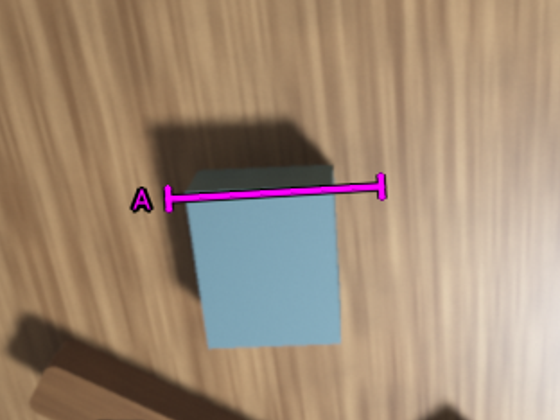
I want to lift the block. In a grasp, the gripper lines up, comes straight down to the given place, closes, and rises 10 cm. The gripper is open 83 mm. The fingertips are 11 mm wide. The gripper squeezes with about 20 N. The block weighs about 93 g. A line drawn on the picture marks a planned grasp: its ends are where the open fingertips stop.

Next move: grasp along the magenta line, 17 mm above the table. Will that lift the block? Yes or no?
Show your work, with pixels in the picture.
Open fingertips: [168, 199] and [381, 186]
Way in: clear.
The fingers overlap it by 11 mm from their tips.
Width at the pads: 55 mm
Once gripped, the pads press on it head-on.
Weight: about 93 g
Center of mass: [270, 257], 31 mm horizontally from the middle of where it's gripped
The pads can hold that.
Answer: Yes
